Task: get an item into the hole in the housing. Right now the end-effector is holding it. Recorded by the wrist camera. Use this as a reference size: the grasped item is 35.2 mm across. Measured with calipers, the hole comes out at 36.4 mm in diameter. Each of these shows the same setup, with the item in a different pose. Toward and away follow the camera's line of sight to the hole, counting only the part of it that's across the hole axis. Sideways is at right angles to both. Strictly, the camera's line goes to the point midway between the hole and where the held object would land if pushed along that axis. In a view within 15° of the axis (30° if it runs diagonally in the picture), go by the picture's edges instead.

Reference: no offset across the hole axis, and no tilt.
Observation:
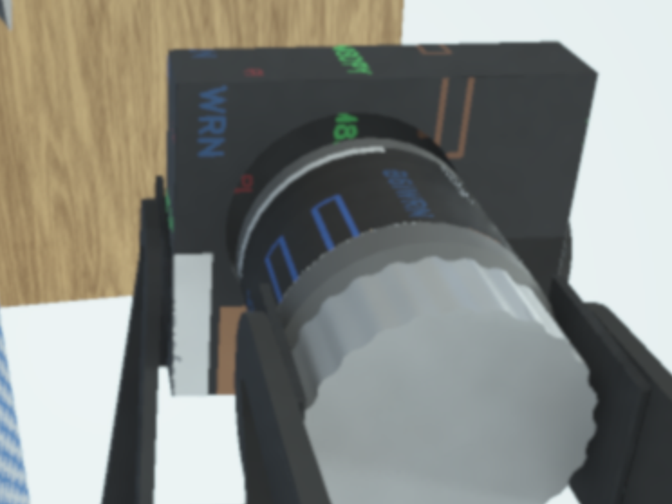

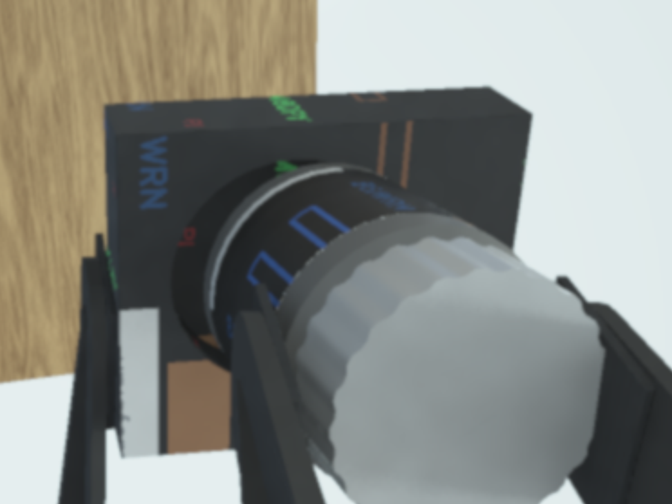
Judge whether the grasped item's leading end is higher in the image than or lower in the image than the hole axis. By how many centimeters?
Higher, 0.1 cm

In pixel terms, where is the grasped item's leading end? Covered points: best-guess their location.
[314, 276]

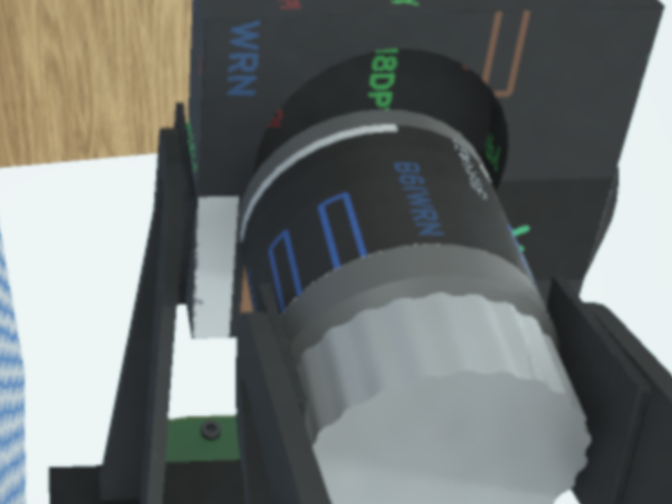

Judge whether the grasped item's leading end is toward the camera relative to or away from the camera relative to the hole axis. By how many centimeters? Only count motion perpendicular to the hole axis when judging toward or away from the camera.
Away, 0.3 cm

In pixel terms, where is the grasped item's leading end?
[358, 205]

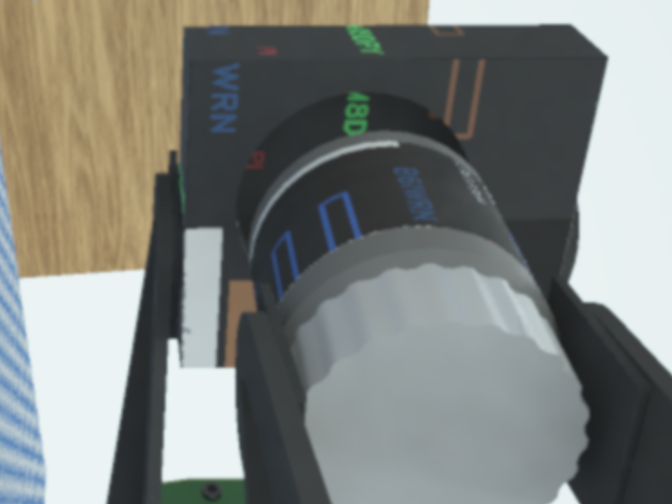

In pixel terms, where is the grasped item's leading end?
[368, 236]

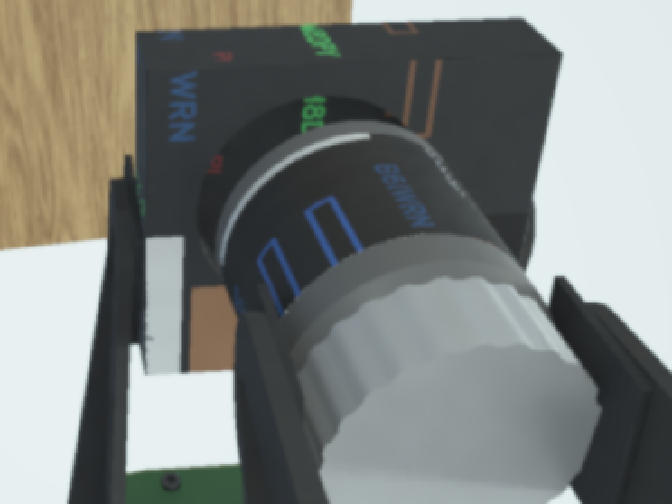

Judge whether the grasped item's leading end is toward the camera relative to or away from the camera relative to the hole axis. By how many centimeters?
Toward, 0.3 cm

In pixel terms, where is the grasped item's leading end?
[331, 222]

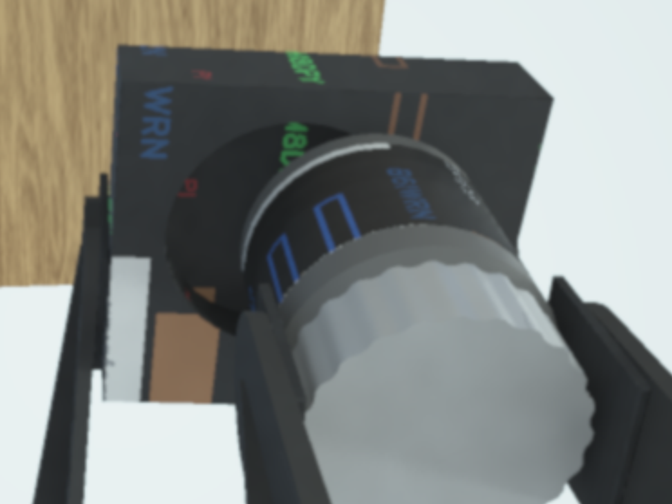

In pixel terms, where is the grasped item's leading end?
[358, 240]

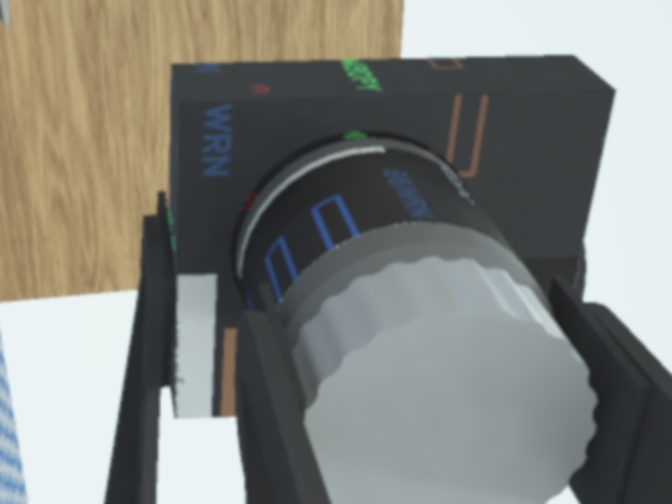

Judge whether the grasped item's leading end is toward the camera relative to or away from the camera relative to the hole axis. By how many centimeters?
0.0 cm

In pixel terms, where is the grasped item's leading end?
[353, 246]

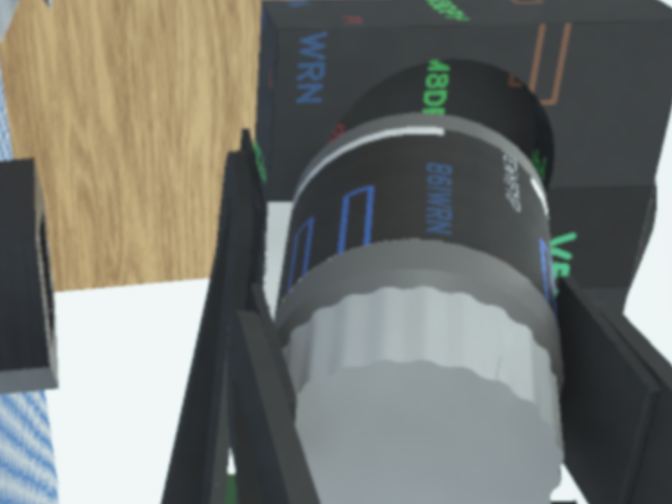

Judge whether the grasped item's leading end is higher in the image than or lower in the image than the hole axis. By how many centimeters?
0.0 cm

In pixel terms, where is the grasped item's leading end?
[415, 211]
